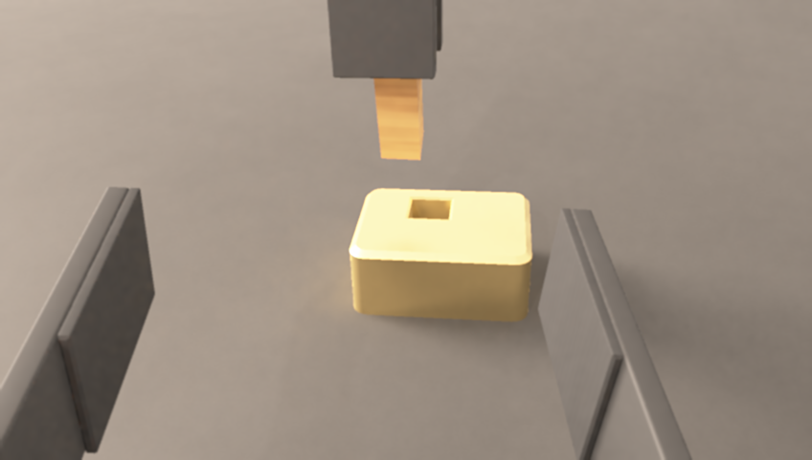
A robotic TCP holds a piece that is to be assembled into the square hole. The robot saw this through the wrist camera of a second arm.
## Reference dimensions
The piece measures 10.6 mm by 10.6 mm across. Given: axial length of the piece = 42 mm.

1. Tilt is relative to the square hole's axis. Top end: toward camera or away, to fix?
away

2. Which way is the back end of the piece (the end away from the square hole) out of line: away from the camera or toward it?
Toward it

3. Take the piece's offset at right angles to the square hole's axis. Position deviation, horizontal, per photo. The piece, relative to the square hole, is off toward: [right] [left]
Left

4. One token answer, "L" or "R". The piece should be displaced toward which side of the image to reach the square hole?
R

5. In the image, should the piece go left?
No

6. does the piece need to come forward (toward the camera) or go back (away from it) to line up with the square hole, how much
forward, 2.2 mm
